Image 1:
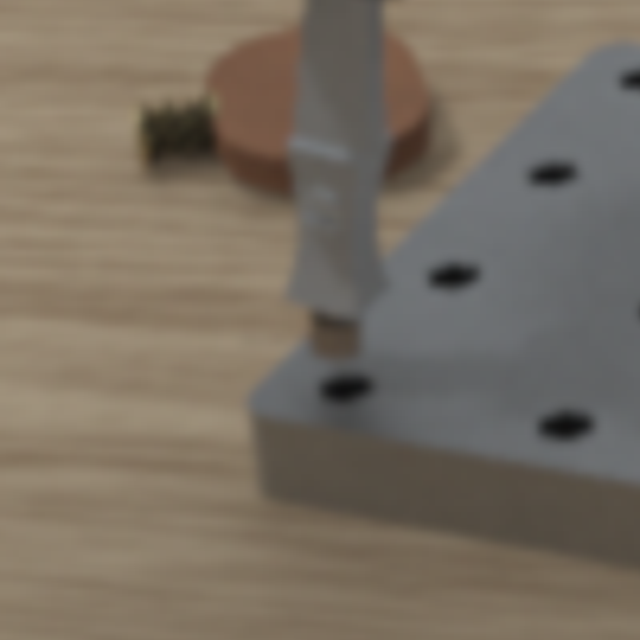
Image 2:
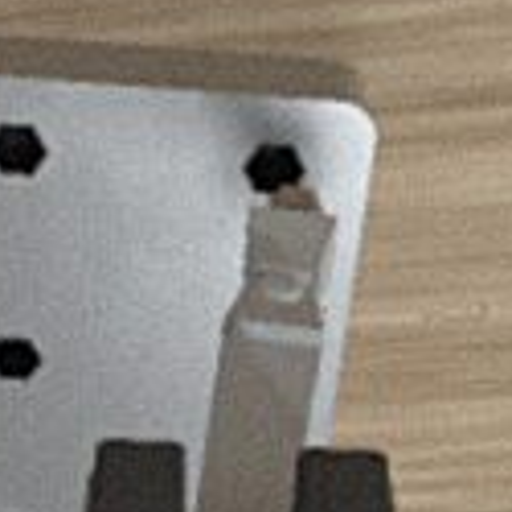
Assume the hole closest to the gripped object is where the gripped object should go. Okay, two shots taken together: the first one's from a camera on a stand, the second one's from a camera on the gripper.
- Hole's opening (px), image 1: [345, 388]
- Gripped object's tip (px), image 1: [335, 347]
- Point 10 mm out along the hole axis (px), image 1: [336, 316]
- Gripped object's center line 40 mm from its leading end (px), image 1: [341, 55]
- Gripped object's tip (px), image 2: [295, 210]
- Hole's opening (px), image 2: [274, 170]
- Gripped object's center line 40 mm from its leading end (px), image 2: [256, 433]
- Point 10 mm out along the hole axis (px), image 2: [276, 211]
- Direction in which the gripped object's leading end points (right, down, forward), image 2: [0.18, -0.55, 0.82]
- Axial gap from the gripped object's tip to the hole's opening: 0.3 cm
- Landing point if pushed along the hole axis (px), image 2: [294, 196]
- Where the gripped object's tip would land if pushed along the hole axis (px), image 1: [338, 372]

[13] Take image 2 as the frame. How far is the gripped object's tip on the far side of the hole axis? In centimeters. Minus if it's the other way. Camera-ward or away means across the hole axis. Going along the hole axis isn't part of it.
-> 0.4

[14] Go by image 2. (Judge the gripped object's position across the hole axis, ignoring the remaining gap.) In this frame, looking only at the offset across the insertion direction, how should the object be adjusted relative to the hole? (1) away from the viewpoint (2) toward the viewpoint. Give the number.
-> 2

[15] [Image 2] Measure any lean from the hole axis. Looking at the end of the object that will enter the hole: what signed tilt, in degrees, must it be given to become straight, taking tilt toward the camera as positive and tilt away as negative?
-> -2°

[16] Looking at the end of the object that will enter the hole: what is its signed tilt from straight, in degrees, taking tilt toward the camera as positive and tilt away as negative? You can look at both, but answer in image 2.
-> 2°

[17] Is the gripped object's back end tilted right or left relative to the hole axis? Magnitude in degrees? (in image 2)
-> Left, 7°

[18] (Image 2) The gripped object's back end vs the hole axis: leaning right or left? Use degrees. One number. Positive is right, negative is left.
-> -7

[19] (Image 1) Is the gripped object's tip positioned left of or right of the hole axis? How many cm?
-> Left, 0.1 cm

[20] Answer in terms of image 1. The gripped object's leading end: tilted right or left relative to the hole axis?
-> Left

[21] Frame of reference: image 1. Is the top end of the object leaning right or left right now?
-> Right
